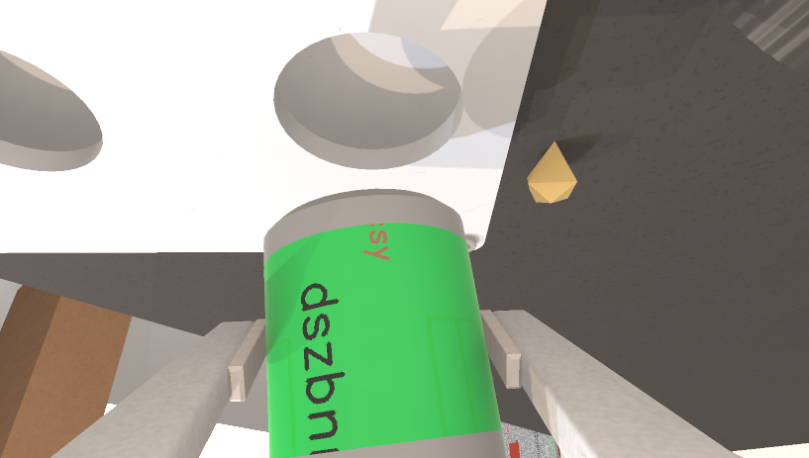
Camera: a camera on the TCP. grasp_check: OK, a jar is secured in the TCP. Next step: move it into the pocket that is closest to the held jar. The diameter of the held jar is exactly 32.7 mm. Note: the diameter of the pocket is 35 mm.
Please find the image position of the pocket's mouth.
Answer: (369, 111)
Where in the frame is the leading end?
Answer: (363, 228)
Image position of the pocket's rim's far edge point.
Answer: (366, 169)
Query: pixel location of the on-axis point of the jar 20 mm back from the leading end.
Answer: (376, 348)
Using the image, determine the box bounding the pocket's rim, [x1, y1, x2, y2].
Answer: [273, 33, 463, 169]
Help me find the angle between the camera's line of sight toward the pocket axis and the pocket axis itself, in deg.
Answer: 45.6
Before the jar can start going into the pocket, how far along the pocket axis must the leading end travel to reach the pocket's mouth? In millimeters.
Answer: 23.7 mm
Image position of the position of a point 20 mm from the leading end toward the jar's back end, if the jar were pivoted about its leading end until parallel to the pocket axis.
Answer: (358, 343)
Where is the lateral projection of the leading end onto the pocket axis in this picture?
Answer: (364, 217)
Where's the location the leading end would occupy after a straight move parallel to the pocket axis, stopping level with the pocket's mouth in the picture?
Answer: (367, 123)
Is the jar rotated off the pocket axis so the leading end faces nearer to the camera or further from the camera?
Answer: Nearer
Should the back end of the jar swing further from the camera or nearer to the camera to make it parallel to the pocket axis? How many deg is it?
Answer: 9.0° nearer
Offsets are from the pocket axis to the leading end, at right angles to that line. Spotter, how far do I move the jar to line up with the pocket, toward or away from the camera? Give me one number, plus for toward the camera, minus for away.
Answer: +3.2 mm
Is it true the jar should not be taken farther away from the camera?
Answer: Yes
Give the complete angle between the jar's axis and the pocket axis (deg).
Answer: 11.9
